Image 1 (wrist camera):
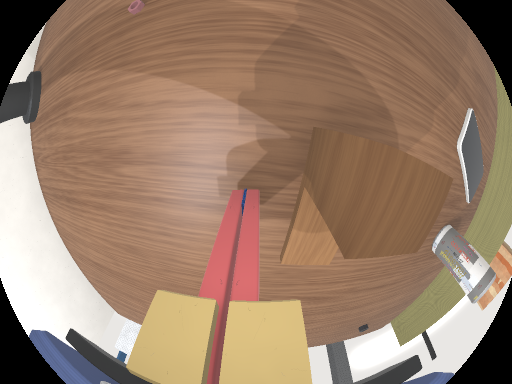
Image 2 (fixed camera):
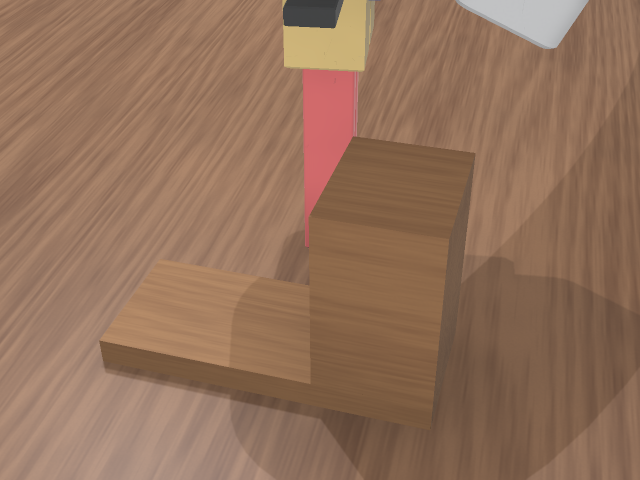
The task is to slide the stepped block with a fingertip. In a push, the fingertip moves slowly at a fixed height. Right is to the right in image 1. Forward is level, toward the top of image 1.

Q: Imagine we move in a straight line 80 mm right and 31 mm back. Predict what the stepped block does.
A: It slides, and turns counterclockwise by about 50° (seen from above).

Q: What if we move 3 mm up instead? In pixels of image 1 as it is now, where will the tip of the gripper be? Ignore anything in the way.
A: (245, 202)

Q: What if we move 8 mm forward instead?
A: (246, 190)
